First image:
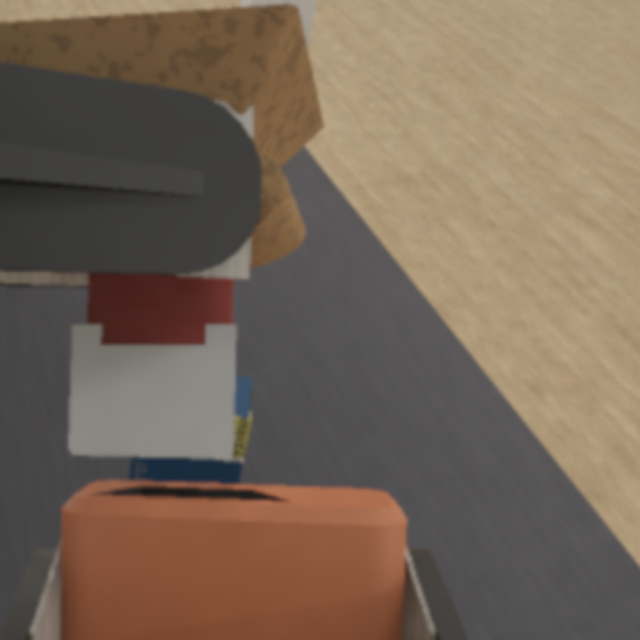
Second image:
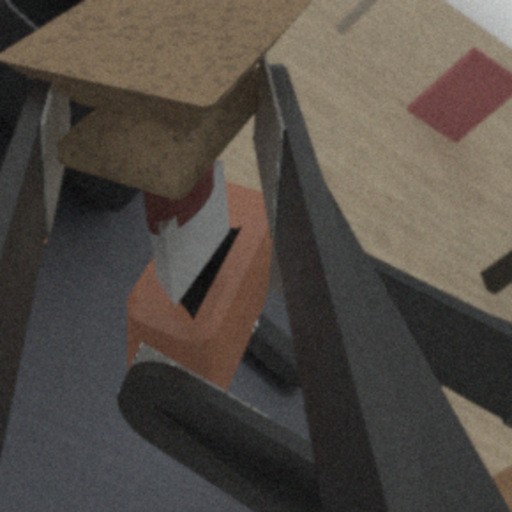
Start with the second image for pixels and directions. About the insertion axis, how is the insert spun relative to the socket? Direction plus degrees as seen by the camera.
CW 6°
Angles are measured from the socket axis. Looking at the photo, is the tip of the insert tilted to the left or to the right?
To the right.
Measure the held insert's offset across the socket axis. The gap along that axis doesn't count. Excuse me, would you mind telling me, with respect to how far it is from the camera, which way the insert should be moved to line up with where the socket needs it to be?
Farther from the camera
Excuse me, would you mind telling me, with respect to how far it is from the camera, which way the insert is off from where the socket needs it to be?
Too near the camera
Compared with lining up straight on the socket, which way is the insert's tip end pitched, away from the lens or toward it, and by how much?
Toward the lens, 2°
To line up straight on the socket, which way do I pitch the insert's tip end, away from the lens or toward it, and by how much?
Away from the lens, 2°
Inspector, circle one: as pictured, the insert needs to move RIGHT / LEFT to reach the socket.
Right
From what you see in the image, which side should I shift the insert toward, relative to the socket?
The right
